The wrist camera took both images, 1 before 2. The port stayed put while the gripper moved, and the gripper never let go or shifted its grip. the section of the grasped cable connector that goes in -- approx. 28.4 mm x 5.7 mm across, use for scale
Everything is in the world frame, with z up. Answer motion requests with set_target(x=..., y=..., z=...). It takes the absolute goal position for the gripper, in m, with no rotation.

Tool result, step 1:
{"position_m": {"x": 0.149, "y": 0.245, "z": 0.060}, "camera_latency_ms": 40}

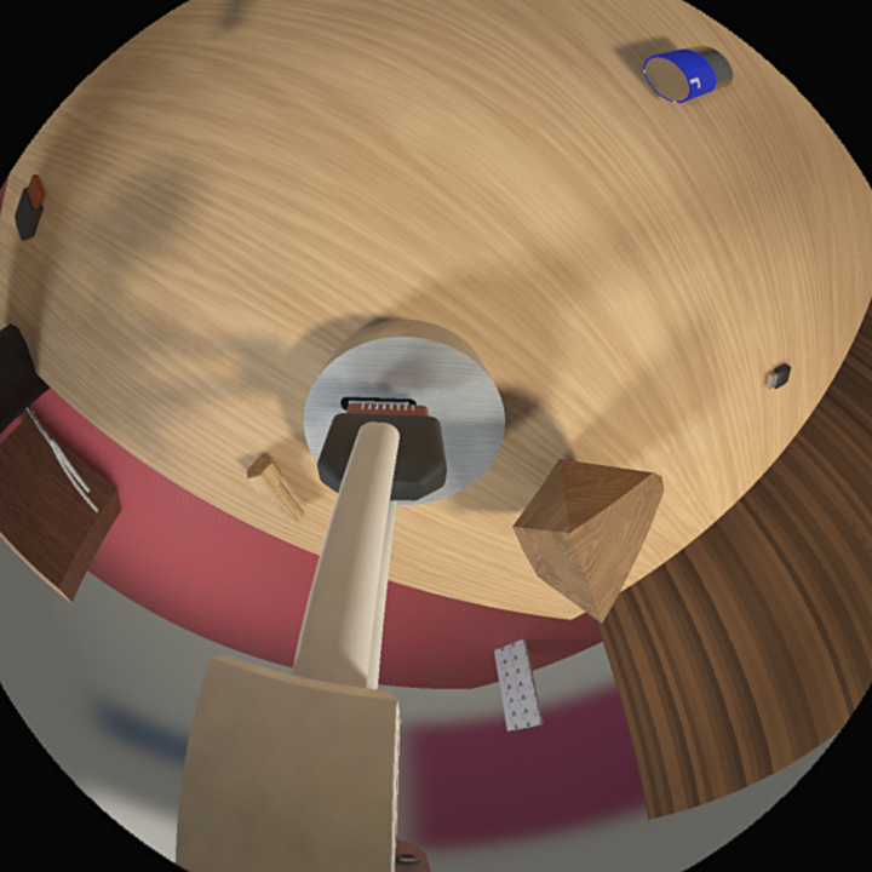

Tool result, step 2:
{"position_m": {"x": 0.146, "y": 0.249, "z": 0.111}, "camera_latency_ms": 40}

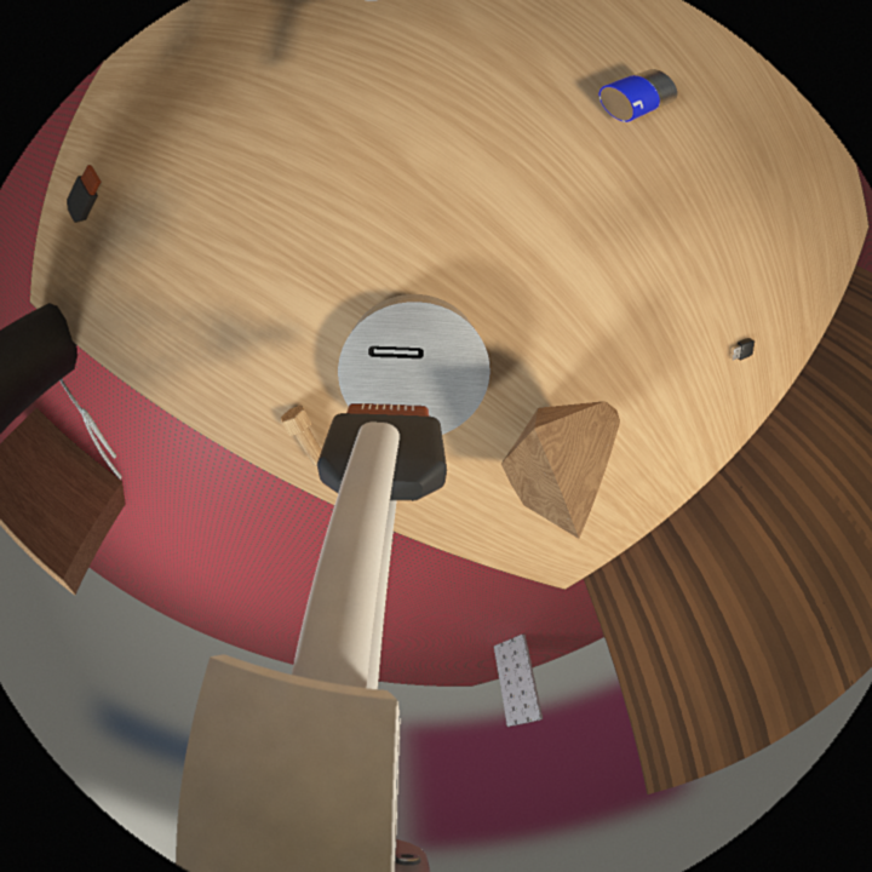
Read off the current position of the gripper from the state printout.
{"x": 0.146, "y": 0.249, "z": 0.111}

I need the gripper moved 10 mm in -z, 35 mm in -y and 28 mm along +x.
set_target(x=0.174, y=0.214, z=0.101)
